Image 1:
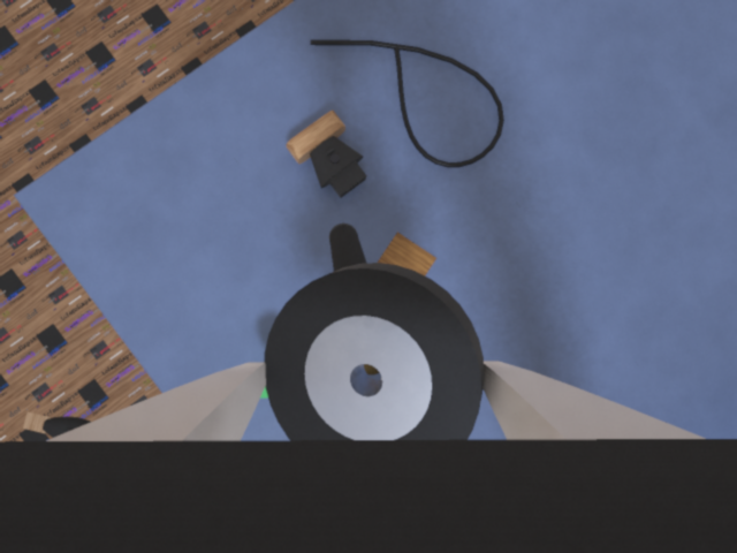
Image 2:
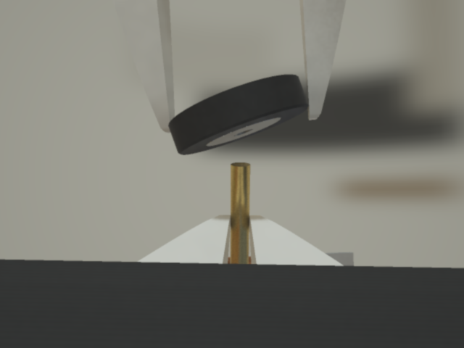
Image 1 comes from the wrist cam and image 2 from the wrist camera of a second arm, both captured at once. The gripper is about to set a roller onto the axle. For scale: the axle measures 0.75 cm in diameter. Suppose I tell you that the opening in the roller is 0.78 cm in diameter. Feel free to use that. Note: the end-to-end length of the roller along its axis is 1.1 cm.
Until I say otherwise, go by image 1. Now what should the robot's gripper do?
Tilt the roller's rear end 19 deg right and 16 deg to the far side, pivoting on its leading end. Move the roller 1.5 mm left and 5.3 mm to the far side. Then push it straight on.

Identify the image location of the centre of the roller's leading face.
(378, 365)

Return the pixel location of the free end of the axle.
(372, 363)

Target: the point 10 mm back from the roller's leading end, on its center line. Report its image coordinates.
(367, 378)

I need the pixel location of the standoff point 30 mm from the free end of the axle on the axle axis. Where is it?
(387, 429)

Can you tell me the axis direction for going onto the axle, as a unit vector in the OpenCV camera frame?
[-0.10, -0.33, 0.94]

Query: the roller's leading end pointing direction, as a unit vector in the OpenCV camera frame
[0.28, -0.14, 0.95]

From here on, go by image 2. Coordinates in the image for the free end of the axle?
(240, 164)

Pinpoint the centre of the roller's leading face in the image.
(243, 132)

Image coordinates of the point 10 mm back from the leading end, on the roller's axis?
(234, 107)

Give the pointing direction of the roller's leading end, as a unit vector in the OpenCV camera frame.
[0.34, 0.94, 0.00]

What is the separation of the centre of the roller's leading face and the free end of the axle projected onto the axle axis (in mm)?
11.2 mm

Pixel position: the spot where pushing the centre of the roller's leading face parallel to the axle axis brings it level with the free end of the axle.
(243, 161)

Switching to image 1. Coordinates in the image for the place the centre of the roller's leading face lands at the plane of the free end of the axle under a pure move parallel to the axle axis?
(373, 345)

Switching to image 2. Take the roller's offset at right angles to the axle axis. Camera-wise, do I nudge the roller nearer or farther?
nearer

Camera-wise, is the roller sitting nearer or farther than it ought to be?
farther

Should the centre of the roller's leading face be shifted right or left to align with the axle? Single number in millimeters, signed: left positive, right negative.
1.0
